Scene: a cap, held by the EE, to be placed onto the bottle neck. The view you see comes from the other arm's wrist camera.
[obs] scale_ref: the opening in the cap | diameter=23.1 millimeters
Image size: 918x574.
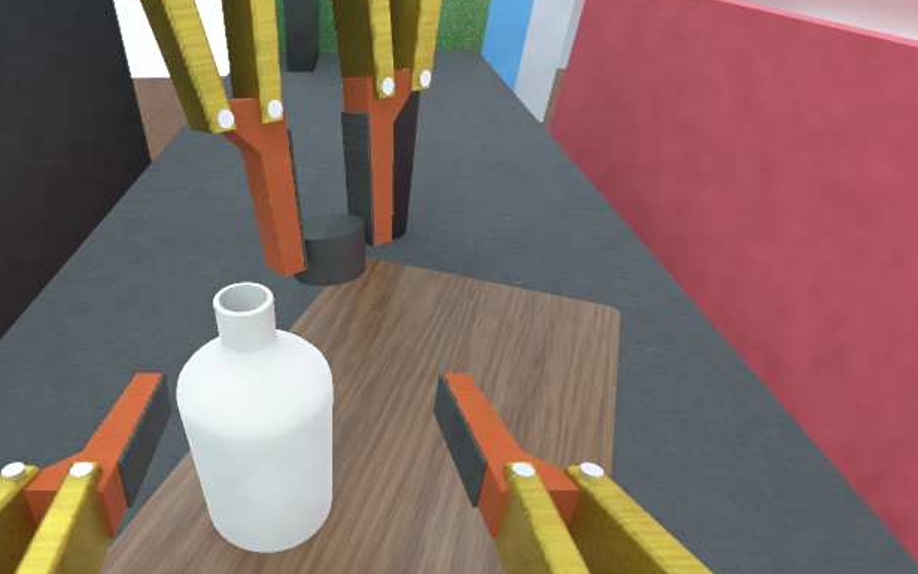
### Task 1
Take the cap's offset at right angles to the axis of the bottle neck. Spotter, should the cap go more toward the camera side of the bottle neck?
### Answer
Yes
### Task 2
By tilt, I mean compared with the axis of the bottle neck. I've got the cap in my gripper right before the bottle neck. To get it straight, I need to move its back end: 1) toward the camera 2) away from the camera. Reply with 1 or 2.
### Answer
1
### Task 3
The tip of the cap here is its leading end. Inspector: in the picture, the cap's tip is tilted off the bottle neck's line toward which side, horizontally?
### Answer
Right
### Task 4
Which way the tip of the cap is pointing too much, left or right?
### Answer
It points too much to the right.
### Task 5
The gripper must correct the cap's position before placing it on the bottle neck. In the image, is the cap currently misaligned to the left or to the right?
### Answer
To the right
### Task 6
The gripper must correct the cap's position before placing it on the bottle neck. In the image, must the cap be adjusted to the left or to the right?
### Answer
To the left
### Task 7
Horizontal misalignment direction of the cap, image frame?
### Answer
right
